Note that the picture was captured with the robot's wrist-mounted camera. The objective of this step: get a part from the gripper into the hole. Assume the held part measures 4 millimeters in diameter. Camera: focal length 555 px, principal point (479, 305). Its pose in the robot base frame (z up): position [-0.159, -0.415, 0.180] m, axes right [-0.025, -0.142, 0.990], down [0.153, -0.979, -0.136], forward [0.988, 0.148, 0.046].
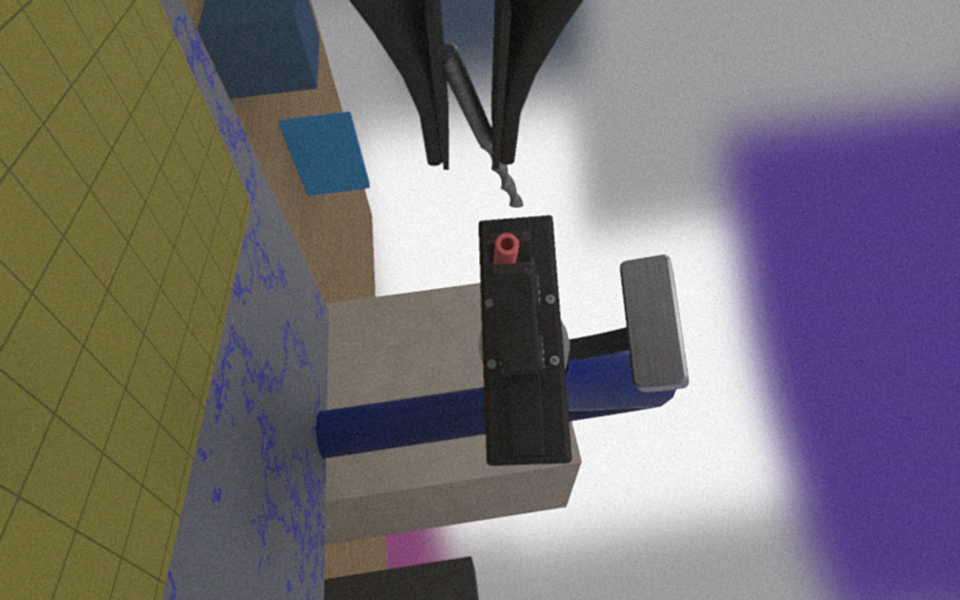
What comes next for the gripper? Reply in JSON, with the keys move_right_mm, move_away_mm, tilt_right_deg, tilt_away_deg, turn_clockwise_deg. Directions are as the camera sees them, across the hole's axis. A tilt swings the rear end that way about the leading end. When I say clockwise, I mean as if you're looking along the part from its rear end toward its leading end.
{"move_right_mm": -1.3, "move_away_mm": 3.8, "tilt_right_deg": 15, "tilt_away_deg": 4, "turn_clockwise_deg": 0}
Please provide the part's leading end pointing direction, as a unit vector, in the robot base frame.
[0.95, -0.14, 0.26]
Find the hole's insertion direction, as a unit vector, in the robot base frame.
[0.99, -0.14, 0.00]
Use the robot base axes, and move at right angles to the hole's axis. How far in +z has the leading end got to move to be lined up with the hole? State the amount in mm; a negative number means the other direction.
-0.1
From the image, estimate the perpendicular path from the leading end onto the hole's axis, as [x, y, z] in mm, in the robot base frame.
[0.6, 4.0, -0.1]
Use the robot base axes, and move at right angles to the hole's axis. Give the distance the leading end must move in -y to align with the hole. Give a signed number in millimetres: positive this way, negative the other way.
-4.0
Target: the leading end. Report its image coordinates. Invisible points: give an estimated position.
(516, 205)
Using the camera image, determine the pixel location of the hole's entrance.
(507, 243)
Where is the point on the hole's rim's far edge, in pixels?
(507, 237)
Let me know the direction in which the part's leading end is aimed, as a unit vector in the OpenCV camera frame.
[0.26, 0.25, 0.93]
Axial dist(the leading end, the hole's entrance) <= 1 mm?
No
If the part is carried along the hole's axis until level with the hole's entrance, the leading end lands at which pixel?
(509, 255)
